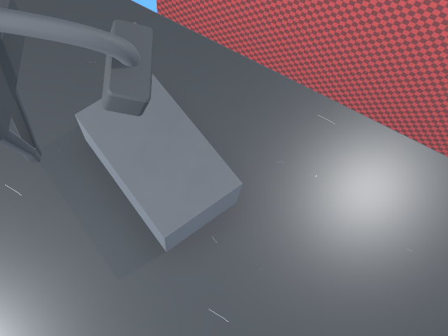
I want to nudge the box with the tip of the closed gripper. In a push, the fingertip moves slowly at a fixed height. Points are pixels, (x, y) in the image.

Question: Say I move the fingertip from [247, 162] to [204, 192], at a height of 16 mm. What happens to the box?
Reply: It slides, and turns clockwise by about 15° (seen from above).
